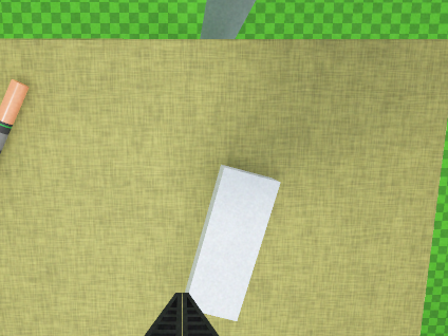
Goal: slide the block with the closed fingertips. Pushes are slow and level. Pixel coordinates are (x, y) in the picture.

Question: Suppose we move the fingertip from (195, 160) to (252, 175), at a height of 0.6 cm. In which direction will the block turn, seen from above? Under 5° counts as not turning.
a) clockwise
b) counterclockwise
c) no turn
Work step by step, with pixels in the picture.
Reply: In the picture, it goes mostly right.
The center of mass is at (228, 242).
The push's line passes above the center of mass.
Pushing right, above the center of mass, turns it clockwise.
Answer: a
